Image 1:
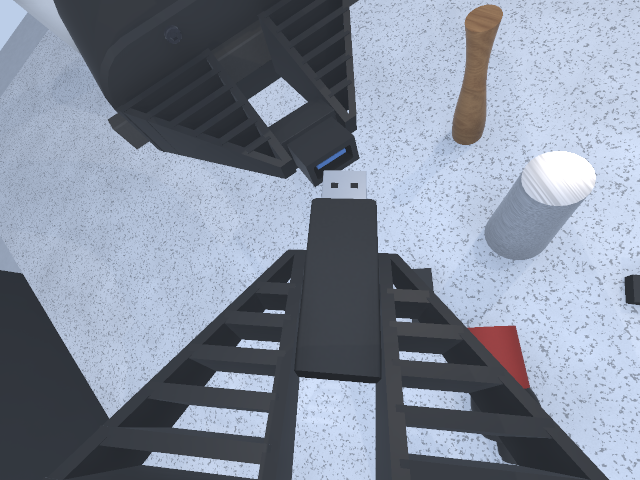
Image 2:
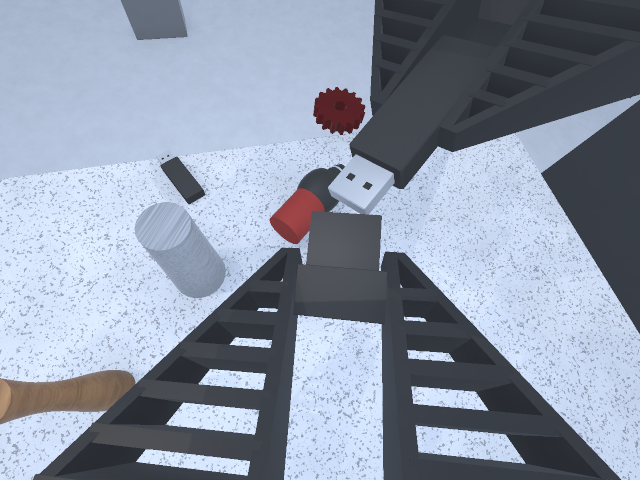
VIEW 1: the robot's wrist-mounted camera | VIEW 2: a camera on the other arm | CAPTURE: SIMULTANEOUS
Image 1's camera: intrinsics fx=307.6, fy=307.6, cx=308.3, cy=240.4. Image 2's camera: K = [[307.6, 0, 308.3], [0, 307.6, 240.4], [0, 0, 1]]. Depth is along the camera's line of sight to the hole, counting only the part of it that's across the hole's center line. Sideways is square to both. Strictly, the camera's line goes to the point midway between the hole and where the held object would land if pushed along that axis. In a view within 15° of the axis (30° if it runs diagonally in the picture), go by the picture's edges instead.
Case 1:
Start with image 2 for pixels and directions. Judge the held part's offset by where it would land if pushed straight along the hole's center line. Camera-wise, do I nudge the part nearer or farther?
nearer

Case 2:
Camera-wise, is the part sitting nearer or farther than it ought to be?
farther

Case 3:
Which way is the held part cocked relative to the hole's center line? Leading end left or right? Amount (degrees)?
33.6 degrees left

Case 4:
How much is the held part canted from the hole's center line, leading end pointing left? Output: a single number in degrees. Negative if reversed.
33.6

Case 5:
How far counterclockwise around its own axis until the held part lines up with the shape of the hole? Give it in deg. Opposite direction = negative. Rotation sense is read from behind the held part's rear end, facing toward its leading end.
13.6

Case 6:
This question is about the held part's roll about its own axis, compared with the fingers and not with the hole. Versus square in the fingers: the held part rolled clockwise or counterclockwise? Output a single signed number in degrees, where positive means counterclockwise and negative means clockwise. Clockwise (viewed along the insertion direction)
0.0

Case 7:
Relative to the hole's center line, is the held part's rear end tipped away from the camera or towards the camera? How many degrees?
0.7 degrees towards

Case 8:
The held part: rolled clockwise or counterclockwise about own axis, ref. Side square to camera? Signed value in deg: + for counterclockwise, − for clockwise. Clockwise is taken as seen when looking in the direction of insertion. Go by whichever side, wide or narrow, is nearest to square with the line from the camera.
-26.4
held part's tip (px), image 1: (344, 175)
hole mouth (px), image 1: (333, 162)
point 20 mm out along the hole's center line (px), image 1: (373, 203)
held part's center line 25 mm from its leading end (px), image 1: (341, 251)
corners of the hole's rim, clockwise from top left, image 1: (313, 168), (350, 144), (353, 157), (318, 180)
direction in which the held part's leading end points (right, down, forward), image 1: [0.09, -0.85, 0.51]
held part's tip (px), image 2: (346, 202)
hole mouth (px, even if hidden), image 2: (346, 218)
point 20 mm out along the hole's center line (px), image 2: (351, 145)
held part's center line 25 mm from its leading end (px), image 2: (405, 131)
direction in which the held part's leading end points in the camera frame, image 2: [-0.63, 0.76, -0.12]
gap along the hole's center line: 5.0 mm
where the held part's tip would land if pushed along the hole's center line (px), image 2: (345, 221)
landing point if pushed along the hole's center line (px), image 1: (336, 166)

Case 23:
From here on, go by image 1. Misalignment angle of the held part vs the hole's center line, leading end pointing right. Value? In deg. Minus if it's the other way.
31.6

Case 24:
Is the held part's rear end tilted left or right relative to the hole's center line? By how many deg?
31.6 degrees left
